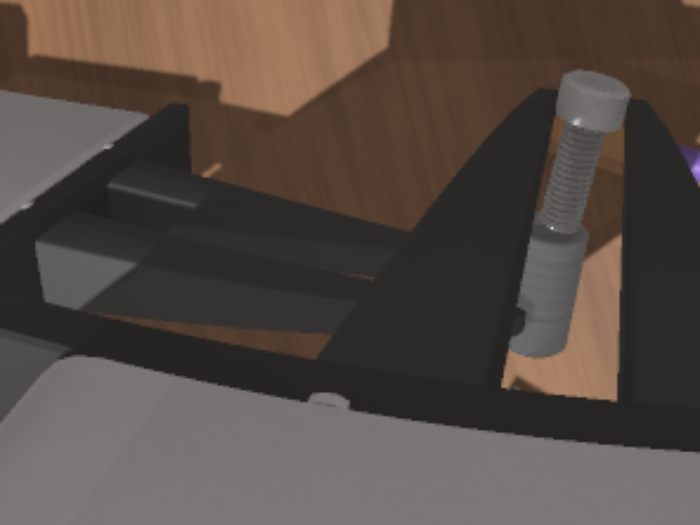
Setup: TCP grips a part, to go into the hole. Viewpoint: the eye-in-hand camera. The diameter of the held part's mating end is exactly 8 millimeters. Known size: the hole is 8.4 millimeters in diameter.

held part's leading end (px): [559, 223]
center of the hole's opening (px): [551, 227]
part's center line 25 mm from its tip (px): [592, 100]
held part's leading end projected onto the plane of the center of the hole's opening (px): [557, 232]
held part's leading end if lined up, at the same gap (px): [553, 218]
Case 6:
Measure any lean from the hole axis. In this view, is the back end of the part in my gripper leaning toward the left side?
No
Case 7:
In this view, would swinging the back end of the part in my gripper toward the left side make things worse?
No
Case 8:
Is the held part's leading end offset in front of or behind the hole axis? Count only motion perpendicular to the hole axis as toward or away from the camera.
in front
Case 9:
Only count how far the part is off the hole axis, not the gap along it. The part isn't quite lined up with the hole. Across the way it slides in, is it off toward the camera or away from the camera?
toward
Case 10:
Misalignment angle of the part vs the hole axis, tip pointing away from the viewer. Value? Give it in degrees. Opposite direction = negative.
0
